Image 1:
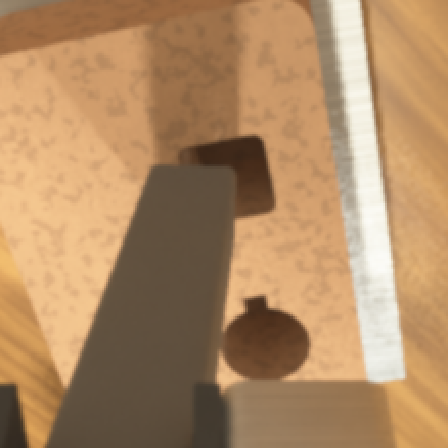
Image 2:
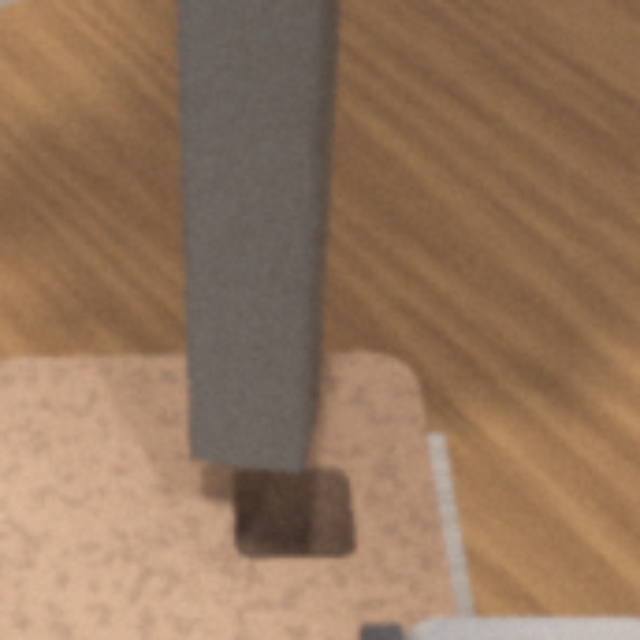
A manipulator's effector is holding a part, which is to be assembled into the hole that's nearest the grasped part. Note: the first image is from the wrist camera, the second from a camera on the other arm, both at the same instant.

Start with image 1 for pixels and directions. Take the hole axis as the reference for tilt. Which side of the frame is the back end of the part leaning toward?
Left
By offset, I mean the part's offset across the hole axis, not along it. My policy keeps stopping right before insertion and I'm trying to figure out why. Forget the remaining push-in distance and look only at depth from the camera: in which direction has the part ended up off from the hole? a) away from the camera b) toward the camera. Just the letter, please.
b
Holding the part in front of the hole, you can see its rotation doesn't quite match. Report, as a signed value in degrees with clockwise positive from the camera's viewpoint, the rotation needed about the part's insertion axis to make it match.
-13 degrees
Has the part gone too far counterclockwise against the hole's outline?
No
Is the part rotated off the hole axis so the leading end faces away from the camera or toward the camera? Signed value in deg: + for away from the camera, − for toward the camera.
6
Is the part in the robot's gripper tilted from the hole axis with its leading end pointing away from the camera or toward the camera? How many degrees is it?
away, 6 deg
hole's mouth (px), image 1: [227, 181]
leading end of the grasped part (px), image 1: [192, 207]
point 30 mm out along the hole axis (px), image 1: [222, 282]
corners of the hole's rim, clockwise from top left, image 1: [175, 149], [262, 131], [278, 211], [195, 226]
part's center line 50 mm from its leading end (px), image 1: [147, 391]
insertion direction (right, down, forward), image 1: [0.04, -0.61, 0.79]
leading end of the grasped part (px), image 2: [255, 428]
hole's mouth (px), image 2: [293, 511]
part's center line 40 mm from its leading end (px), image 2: [260, 79]
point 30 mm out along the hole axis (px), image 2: [309, 311]
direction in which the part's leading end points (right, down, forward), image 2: [0.00, 0.68, 0.74]
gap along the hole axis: 11.4 mm
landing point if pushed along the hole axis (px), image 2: [252, 497]
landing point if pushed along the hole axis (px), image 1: [196, 173]
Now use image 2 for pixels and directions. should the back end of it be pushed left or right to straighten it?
right
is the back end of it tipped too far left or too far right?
left
